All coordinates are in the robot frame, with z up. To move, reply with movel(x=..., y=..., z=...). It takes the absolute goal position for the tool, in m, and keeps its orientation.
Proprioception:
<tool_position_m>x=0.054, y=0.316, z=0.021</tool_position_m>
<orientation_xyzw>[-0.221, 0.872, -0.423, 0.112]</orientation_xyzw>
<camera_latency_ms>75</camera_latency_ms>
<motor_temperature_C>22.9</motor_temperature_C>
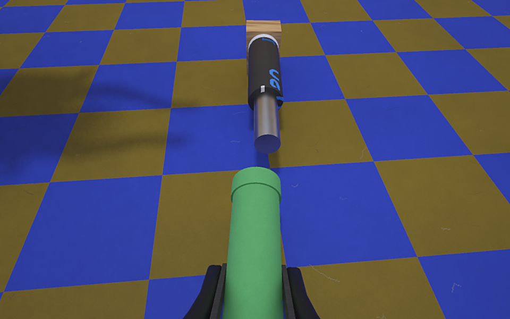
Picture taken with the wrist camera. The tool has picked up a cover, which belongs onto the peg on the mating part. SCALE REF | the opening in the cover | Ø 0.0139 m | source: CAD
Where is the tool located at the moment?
x=0.054, y=0.316, z=0.021
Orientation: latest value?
[-0.221, 0.872, -0.423, 0.112]
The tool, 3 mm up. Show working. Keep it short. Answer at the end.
Now at x=0.054, y=0.316, z=0.021
Move by x=0.000, y=0.000, z=0.003
x: 0.054 + 0.000 = 0.054
y: 0.316 + 0.000 = 0.316
z: 0.021 + 0.003 = 0.024
Answer: movel(x=0.054, y=0.316, z=0.024)
